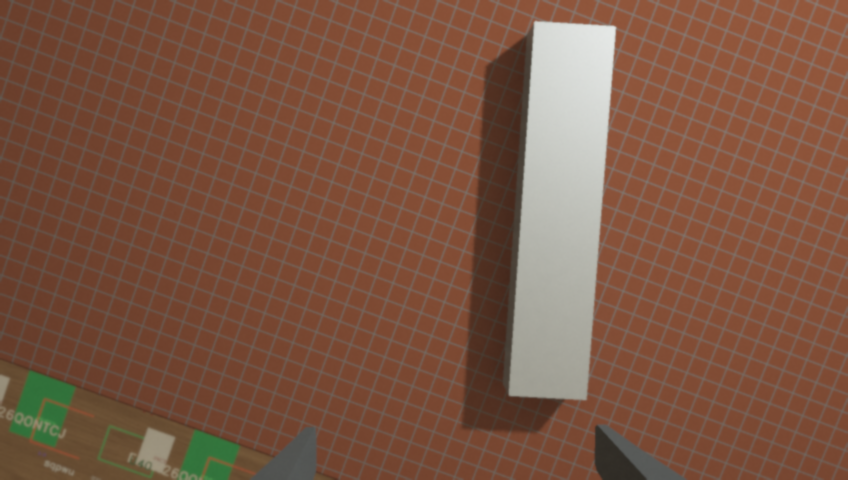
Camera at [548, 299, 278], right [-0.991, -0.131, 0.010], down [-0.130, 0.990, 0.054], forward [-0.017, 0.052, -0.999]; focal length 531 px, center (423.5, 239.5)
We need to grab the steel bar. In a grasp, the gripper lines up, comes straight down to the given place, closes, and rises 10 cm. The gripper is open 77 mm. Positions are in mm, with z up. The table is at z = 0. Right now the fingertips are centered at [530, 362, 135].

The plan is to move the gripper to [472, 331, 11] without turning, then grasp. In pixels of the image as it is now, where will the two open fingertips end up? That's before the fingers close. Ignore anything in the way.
[483, 292] and [634, 292]

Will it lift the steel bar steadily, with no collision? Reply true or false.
false
